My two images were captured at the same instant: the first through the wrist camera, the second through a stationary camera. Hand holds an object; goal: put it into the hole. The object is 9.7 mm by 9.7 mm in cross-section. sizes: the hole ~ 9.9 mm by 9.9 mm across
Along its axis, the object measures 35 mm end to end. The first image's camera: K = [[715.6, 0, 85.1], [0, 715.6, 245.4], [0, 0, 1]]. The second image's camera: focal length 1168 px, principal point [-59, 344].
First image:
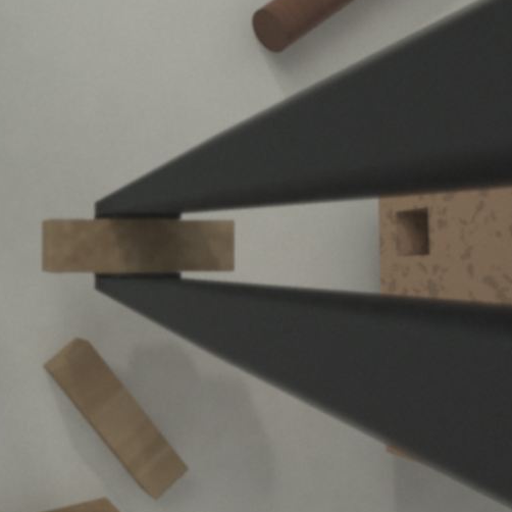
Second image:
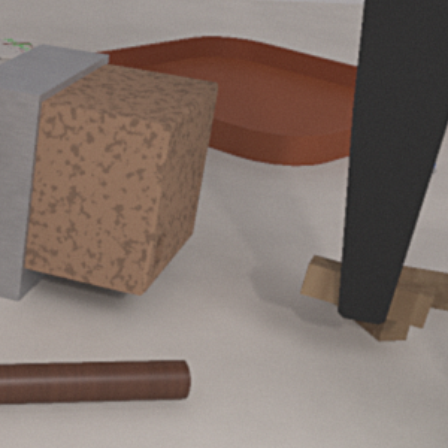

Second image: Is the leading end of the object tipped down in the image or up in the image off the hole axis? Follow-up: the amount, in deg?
Up, 3 deg
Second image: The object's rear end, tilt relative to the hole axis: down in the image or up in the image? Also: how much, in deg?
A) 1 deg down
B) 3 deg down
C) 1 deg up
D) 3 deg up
B
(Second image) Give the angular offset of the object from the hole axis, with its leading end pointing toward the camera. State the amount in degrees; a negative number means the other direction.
1
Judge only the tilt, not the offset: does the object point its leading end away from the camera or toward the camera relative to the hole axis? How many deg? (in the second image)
Toward, 1 deg
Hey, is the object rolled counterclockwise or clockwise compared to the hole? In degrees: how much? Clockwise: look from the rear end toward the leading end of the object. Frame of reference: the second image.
Clockwise, 3 deg
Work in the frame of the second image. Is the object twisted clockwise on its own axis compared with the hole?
Yes
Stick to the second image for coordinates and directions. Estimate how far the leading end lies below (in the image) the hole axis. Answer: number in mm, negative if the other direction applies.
-2.4
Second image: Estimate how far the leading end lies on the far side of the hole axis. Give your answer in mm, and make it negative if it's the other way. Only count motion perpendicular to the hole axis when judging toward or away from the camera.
2.1
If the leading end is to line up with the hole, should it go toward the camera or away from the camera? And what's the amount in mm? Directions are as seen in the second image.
Toward, 2.1 mm
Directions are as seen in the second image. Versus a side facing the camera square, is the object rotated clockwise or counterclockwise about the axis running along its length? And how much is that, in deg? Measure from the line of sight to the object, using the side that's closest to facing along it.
Counterclockwise, 19 deg
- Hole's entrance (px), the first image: [412, 232]
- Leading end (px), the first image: [225, 245]
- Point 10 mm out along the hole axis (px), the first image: [371, 232]
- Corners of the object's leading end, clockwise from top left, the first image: [215, 221], [235, 219], [235, 271], [215, 269]
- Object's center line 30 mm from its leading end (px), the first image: [73, 245]
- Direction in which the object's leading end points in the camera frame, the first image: [0.98, 0.00, 0.20]
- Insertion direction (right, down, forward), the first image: [0.97, 0.00, 0.26]
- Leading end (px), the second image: [306, 273]
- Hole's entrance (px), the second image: [159, 249]
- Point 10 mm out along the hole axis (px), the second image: [191, 256]
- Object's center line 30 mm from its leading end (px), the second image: [410, 303]
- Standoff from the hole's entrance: 44.2 mm
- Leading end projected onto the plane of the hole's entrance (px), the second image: [162, 241]
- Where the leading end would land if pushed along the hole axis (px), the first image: [417, 245]
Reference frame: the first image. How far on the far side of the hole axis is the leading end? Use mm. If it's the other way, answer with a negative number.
-1.7
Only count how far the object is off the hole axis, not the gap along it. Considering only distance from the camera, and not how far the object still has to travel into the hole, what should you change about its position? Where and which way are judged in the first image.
Move it farther from the camera
